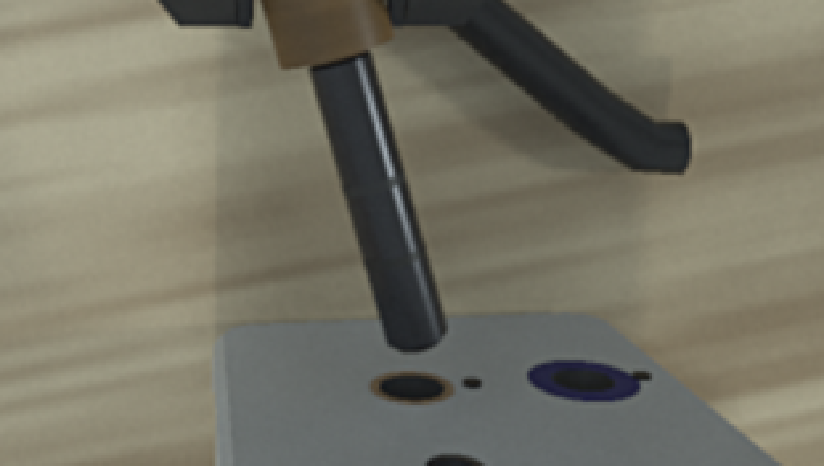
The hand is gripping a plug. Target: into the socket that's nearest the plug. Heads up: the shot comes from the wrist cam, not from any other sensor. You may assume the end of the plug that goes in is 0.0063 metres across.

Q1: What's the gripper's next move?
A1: Tilt the plug's rear end 15° to the right and 4° away from the viewer, pivoting on its leading end. Shift the plug 0.08 cm to the left and 0.08 cm away from the viewer. Then push it straight in.
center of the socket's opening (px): (411, 387)
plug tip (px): (419, 343)
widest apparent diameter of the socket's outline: 67 px
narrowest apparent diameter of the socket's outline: 26 px
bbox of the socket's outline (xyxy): [378, 374, 445, 401]
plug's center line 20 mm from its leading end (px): (365, 151)
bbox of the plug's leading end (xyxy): [397, 332, 441, 353]
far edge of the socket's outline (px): (411, 374)
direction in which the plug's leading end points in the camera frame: [0.28, 0.96, 0.10]
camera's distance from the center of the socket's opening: 10.8 cm
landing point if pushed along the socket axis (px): (419, 391)
